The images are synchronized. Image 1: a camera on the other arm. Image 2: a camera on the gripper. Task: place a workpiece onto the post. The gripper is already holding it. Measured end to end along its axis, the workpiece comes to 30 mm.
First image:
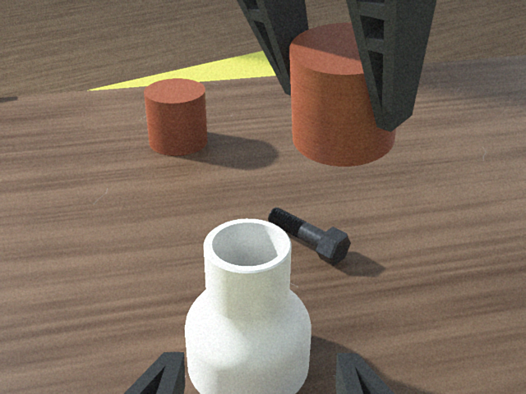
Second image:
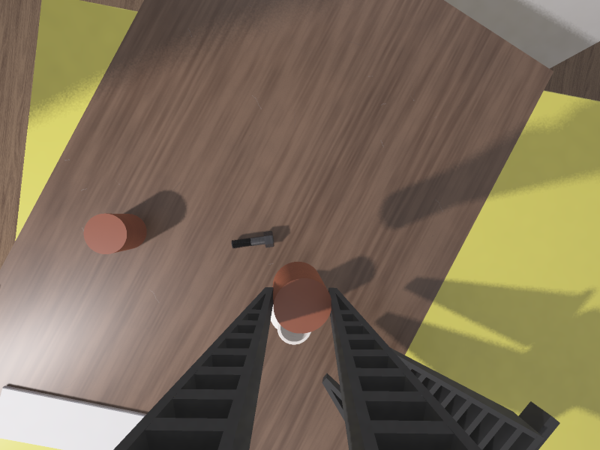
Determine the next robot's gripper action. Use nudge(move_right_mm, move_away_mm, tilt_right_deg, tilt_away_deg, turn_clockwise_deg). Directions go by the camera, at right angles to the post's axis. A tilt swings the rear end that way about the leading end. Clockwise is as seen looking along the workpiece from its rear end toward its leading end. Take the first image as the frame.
nudge(-27.1, -26.2, 3, 6, 0)

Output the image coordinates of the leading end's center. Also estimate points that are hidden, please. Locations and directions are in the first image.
(343, 136)

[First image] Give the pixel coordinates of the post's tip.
(247, 243)

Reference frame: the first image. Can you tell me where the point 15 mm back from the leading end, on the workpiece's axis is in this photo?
(344, 93)

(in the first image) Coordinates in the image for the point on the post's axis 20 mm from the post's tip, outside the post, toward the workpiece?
(247, 186)

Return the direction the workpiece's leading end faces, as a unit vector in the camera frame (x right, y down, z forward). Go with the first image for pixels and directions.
[0.06, 0.77, 0.64]

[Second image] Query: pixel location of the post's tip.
(294, 327)

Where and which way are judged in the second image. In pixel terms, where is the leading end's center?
(297, 284)

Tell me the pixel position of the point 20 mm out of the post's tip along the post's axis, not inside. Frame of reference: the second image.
(296, 340)

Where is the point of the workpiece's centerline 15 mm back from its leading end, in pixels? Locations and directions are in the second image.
(299, 294)

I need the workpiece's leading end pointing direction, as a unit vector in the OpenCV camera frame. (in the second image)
[-0.12, -0.15, 0.98]

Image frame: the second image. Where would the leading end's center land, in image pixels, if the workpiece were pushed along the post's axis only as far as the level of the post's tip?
(295, 276)

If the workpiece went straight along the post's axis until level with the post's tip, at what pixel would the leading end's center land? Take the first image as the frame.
(337, 198)

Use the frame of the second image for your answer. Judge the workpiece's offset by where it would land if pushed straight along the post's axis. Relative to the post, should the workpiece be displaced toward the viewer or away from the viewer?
Away from the viewer

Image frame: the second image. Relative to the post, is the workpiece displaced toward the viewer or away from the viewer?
Toward the viewer

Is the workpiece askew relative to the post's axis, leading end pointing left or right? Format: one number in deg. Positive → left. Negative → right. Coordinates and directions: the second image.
+1
